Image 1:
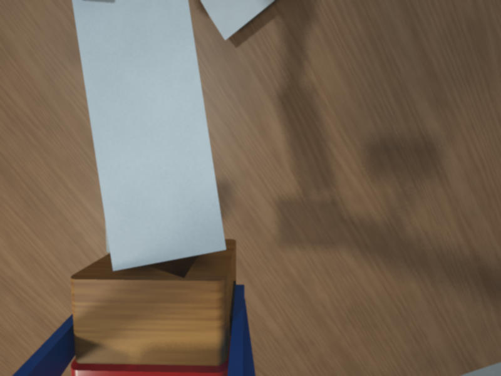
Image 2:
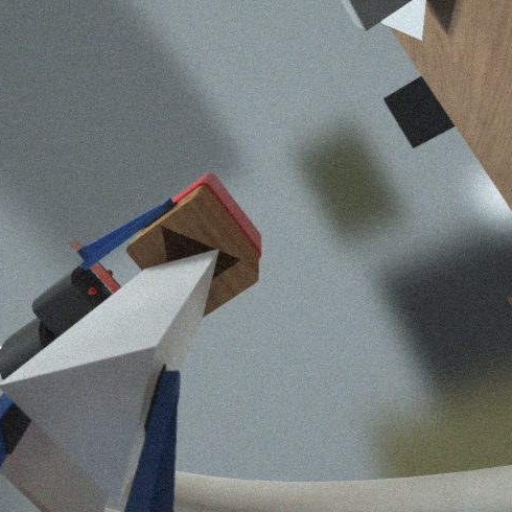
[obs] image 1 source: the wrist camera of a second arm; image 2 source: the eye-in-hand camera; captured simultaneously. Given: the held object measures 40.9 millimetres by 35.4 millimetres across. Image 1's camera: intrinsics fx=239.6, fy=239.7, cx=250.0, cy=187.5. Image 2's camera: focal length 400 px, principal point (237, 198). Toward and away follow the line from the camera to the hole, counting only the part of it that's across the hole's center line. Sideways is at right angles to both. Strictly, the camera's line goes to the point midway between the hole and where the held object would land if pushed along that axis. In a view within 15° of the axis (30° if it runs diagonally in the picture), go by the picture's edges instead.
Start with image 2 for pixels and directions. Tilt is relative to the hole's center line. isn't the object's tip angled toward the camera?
no
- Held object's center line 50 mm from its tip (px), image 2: (162, 314)
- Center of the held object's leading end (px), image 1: (176, 252)
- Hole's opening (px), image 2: (192, 264)
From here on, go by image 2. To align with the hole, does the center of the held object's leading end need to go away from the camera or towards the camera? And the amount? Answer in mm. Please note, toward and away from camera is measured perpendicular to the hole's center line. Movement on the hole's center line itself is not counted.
Towards, 7.9 mm
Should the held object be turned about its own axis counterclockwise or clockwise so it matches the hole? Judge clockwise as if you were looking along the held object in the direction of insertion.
Clockwise
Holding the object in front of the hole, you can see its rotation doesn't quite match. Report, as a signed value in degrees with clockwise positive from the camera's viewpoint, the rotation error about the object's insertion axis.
-39.9 degrees
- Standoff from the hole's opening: 3.3 mm
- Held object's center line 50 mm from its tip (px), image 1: (158, 134)
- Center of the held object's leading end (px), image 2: (188, 280)
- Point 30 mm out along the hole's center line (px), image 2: (181, 290)
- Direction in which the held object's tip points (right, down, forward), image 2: [0.08, -0.07, 0.99]
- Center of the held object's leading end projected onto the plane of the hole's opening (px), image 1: (176, 260)
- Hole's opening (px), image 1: (169, 254)
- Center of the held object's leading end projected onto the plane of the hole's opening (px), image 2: (189, 277)
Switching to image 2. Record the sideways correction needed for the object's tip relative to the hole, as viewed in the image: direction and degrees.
Left, 5.2°
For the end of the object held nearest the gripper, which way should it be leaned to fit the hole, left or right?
right
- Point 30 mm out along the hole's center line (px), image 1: (168, 187)
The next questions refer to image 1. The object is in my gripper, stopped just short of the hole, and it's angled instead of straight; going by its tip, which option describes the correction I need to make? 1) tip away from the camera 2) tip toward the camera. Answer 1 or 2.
1
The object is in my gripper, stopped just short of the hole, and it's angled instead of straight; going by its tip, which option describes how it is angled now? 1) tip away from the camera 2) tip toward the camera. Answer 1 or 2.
2
